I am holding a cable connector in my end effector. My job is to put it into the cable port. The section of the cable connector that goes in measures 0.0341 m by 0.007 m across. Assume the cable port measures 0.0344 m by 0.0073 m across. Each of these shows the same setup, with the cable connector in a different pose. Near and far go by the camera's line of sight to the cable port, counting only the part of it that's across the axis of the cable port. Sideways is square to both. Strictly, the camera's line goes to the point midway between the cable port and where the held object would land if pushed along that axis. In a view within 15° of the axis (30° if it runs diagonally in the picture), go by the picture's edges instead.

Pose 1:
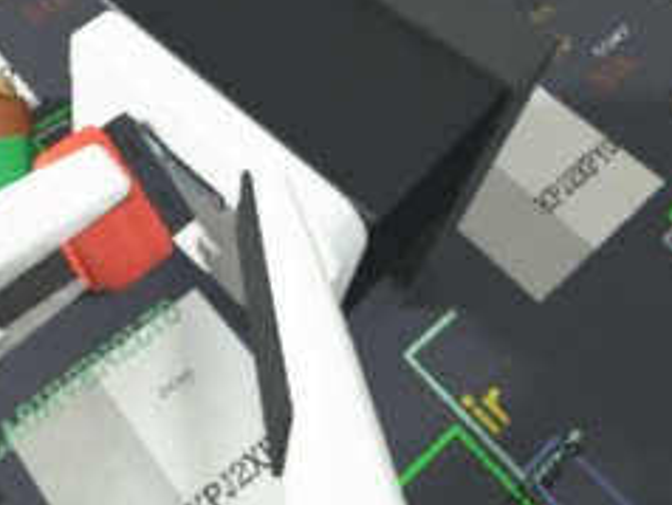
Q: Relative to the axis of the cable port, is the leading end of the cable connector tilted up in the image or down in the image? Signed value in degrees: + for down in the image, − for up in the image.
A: 2.9
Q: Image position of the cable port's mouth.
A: [175, 162]
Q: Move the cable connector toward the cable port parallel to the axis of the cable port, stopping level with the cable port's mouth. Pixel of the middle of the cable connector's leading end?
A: [169, 155]

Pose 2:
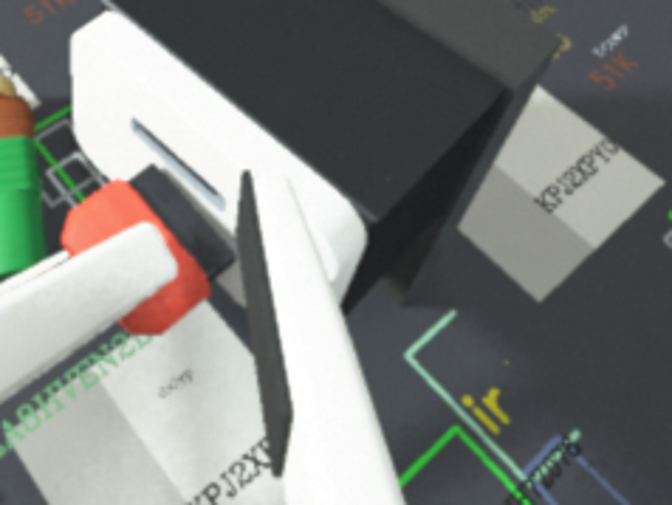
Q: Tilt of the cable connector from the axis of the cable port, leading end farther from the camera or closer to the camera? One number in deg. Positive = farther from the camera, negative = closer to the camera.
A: -7.3
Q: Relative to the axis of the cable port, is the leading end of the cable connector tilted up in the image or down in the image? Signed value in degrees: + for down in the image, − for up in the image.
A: 3.3
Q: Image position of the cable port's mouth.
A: [175, 162]
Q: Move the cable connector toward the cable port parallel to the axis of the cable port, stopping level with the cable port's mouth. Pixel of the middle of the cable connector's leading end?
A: [201, 203]

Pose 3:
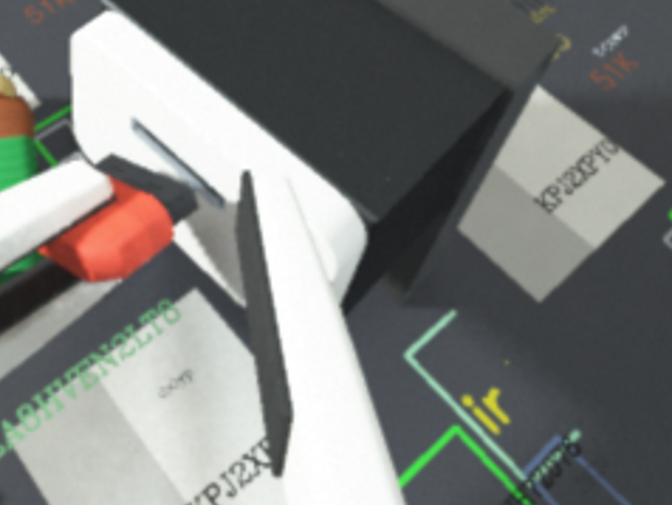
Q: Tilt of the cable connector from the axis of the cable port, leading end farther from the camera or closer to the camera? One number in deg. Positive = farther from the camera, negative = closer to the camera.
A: 4.3
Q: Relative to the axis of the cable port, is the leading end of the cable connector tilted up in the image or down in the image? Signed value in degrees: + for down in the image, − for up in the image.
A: 3.3
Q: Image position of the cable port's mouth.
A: [175, 162]
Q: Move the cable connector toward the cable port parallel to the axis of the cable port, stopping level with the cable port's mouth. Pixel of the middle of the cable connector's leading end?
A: [177, 158]

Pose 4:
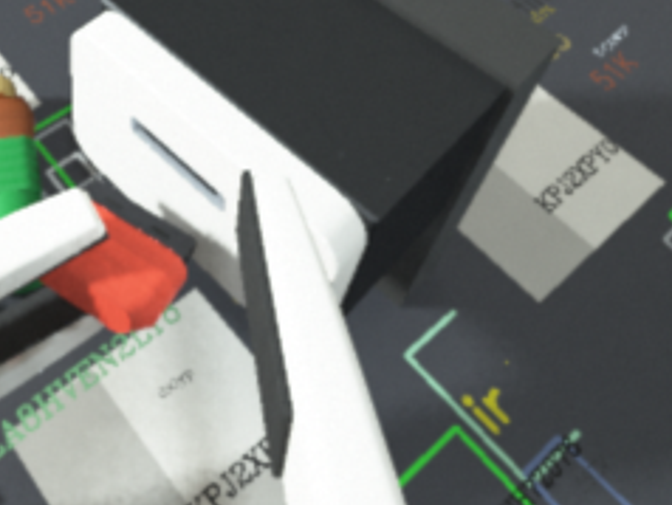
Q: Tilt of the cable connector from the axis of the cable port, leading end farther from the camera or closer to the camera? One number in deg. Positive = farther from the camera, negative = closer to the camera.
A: 19.0
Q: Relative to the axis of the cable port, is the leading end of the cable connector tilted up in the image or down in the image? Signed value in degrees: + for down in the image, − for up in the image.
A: -8.0
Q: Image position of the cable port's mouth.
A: [175, 162]
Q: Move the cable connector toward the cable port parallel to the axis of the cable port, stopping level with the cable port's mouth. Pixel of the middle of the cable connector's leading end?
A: [167, 193]

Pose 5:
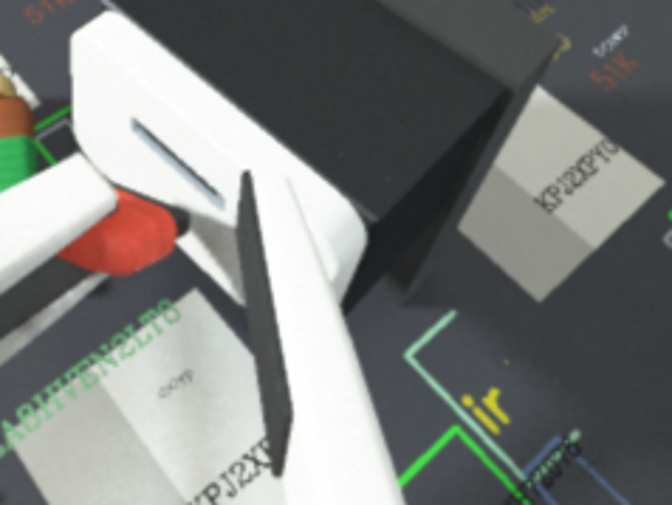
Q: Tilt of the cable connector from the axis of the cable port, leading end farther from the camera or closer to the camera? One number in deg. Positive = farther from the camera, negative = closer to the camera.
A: 32.8
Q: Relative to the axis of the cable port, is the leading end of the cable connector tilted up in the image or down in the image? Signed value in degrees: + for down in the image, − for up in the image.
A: 11.0
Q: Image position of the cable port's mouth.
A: [175, 162]
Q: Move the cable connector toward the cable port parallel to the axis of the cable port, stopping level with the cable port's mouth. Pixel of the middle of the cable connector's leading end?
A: [175, 168]

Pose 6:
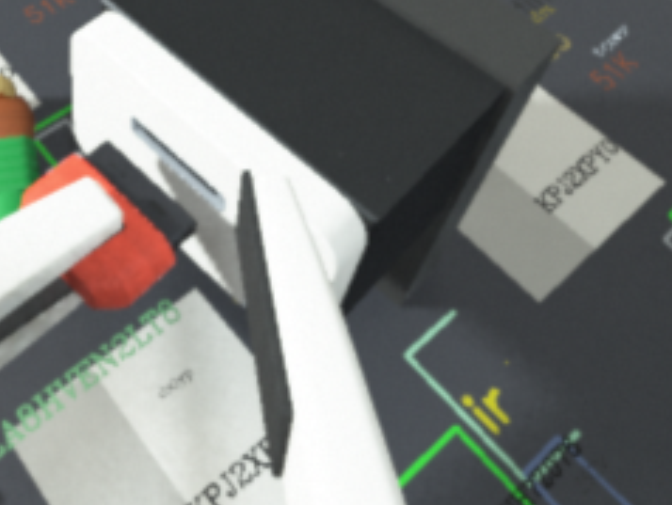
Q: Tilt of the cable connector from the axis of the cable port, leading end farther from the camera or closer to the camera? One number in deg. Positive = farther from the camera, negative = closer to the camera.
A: 0.0
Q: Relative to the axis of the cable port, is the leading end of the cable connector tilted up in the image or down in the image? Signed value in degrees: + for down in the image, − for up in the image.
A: 0.0
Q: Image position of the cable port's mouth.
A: [175, 162]
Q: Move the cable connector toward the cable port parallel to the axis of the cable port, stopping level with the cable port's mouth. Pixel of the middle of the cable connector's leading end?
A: [175, 162]

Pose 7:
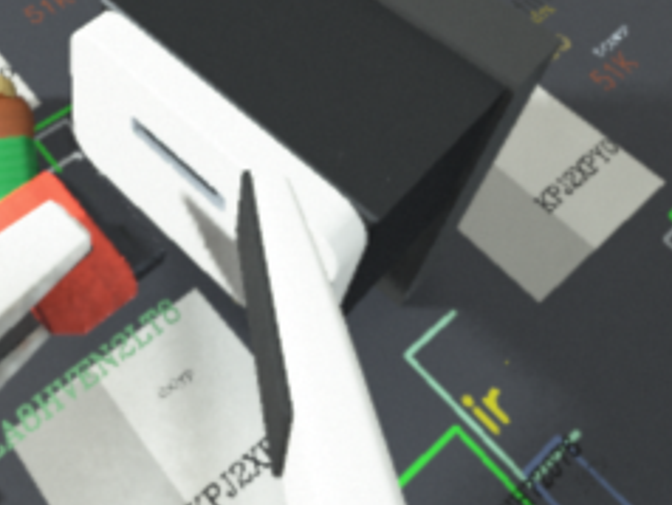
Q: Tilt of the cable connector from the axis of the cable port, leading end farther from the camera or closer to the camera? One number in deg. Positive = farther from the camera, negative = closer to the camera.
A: -1.9
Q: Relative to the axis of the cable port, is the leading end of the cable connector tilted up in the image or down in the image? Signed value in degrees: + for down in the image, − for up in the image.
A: 4.7
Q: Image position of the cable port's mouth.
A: [175, 162]
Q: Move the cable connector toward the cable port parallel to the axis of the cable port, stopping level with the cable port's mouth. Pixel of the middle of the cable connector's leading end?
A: [179, 159]
